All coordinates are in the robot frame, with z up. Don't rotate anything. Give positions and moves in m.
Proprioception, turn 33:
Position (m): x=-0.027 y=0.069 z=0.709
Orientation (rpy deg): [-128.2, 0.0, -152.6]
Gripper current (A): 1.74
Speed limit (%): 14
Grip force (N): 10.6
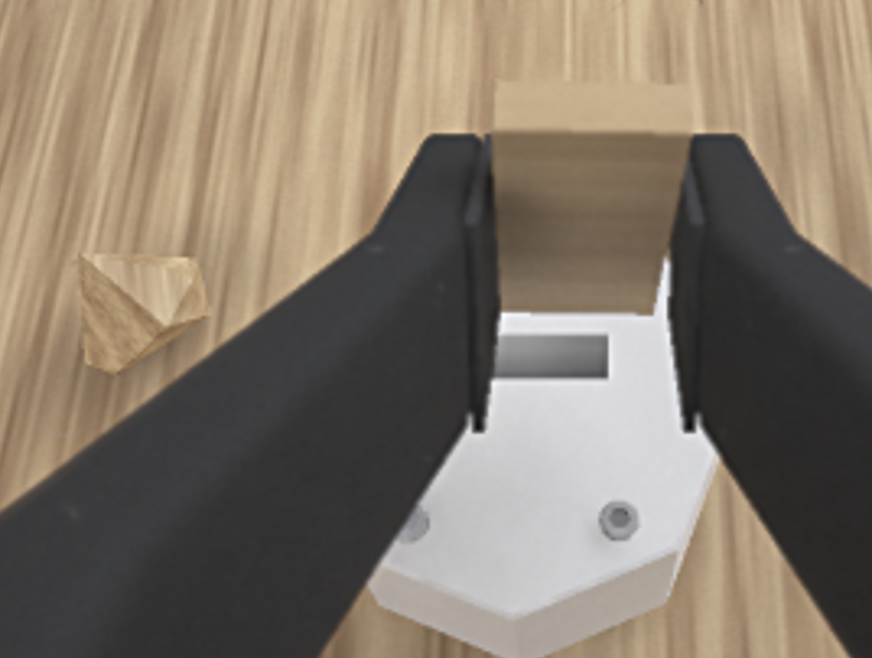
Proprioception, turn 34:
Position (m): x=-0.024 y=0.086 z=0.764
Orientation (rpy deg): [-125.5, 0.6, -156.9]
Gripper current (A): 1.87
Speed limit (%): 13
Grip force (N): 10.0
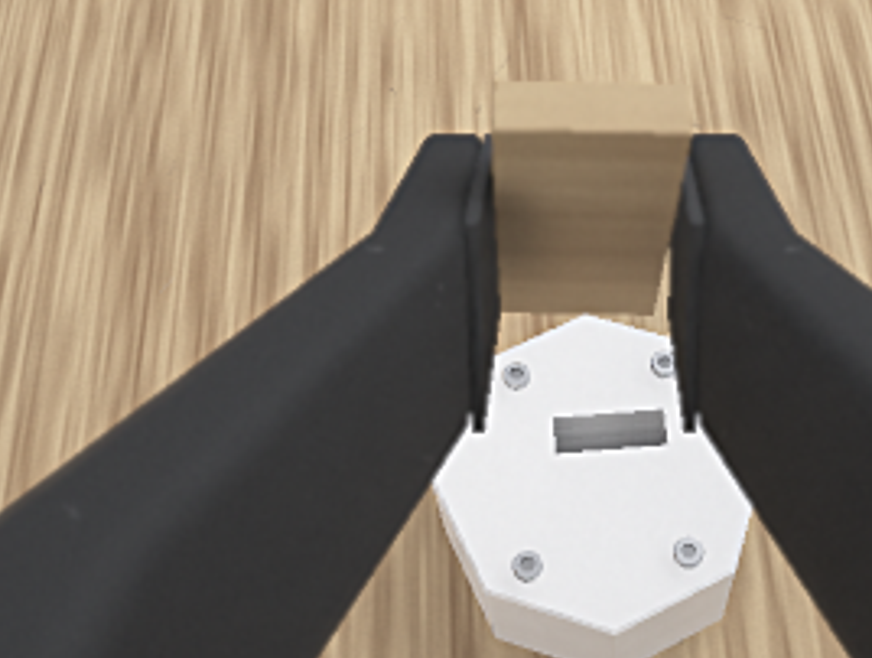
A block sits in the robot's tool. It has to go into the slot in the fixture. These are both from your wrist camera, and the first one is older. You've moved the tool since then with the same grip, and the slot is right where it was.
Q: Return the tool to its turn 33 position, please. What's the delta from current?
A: x=-0.003 y=-0.017 z=-0.055
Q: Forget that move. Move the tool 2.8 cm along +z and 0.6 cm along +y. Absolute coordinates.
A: x=-0.024 y=0.092 z=0.792
